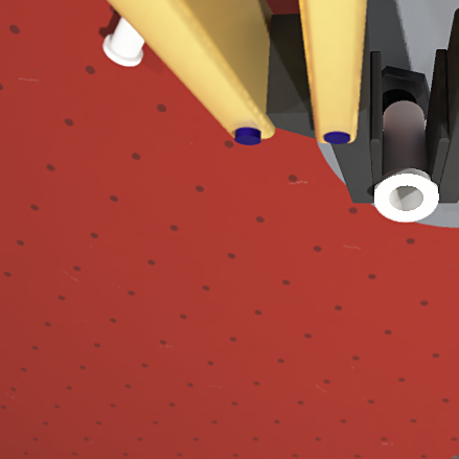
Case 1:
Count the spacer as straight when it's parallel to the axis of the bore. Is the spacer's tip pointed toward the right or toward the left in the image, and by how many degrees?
Toward the left, 2.6°

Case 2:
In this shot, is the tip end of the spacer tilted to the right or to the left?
It's tilted to the left.

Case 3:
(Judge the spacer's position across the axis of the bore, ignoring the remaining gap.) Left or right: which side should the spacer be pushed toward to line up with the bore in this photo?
left

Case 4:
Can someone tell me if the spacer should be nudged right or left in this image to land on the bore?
It should be nudged left.

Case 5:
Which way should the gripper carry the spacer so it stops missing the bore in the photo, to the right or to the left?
It should carry it to the left.

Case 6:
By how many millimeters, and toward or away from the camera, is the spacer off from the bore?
3.6 mm toward the camera.
